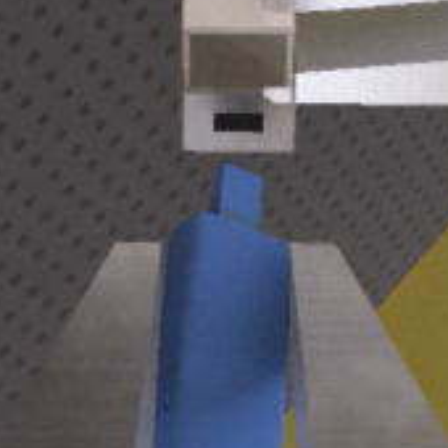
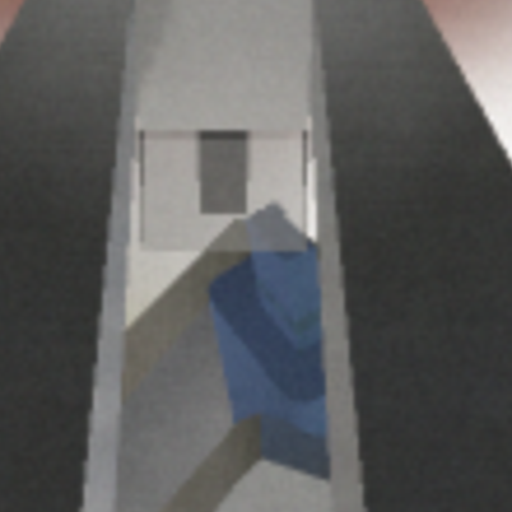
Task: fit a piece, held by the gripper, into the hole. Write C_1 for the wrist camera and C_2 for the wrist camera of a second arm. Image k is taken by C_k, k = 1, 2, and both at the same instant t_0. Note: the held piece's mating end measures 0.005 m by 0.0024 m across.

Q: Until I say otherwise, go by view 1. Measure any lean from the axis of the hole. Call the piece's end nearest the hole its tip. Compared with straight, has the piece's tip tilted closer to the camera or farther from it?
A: Closer to the camera.
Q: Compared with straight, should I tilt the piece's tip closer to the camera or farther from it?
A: Farther from the camera.
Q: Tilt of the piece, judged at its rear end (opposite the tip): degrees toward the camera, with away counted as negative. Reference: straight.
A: -7°
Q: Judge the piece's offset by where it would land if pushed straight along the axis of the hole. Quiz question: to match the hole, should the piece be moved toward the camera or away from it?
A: Toward it
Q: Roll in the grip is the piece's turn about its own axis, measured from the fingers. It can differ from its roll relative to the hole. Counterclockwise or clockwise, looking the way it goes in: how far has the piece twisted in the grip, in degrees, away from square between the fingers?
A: clockwise, 31 degrees
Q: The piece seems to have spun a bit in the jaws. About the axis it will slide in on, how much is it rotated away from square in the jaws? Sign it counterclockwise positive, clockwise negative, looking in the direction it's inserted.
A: -31°
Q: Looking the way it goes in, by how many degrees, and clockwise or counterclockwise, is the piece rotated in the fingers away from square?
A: It's rotated 31° clockwise away from square.
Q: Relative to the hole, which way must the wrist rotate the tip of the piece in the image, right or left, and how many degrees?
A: Left, 4 degrees
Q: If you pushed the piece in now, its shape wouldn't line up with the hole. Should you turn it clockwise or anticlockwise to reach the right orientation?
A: Turn it anticlockwise.
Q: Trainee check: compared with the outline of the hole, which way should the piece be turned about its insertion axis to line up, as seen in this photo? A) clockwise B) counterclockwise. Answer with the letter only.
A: B
